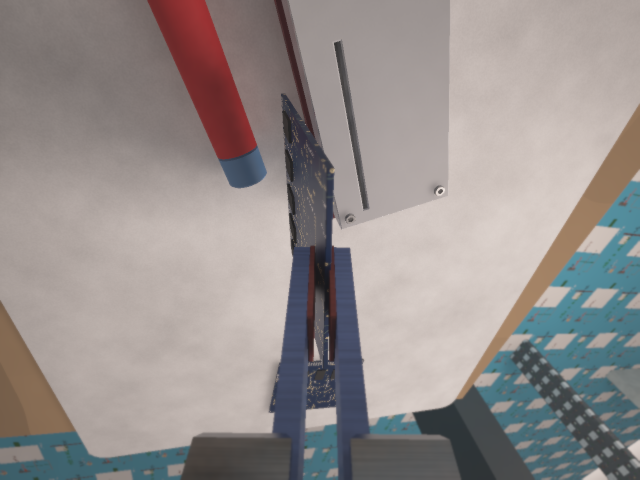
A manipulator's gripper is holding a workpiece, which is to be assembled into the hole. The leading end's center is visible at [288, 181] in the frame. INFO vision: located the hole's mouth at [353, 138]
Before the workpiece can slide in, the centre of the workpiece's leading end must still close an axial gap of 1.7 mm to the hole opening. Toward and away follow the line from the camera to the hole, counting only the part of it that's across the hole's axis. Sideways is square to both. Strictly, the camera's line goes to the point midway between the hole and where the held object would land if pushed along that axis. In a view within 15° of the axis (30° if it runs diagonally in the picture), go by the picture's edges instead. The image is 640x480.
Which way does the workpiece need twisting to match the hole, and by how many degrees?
Counterclockwise, 13°
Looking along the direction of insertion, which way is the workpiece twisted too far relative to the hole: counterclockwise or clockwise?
clockwise
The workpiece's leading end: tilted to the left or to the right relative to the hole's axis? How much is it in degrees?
0°
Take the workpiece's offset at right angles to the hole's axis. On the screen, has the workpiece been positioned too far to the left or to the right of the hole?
It has been positioned too far to the left.
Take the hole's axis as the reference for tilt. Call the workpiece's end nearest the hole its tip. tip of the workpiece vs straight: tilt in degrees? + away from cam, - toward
-3°
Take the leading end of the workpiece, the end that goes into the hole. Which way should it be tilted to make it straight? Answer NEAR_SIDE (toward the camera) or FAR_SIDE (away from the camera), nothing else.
FAR_SIDE
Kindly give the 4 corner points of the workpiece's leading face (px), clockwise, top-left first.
[281, 97], [285, 97], [293, 243], [290, 243]
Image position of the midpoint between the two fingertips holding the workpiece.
[321, 267]
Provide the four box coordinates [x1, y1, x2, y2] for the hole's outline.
[334, 42, 368, 208]
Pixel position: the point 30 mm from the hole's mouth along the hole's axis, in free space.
[378, 163]
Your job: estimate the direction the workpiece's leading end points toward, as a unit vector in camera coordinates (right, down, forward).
[-0.23, -0.58, 0.78]
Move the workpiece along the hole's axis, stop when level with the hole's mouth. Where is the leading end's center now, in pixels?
[287, 180]
